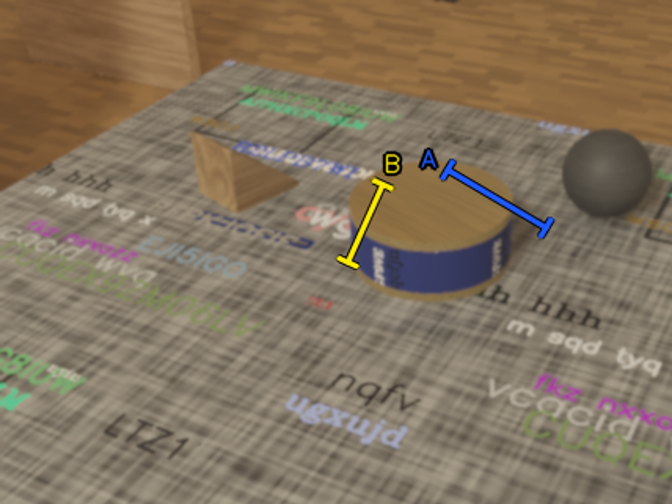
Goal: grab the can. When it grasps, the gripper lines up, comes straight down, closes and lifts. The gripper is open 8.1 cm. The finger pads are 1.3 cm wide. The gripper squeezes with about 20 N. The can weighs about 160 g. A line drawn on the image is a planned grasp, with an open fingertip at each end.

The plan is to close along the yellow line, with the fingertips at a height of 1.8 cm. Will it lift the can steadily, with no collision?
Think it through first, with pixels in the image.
Open fingertips: (347, 262) and (382, 184)
Way in: clear.
The fingers overlap it by 1.7 cm from their tips.
They meet a corner or a slope.
That's too steep for friction to hold.
Answer: No
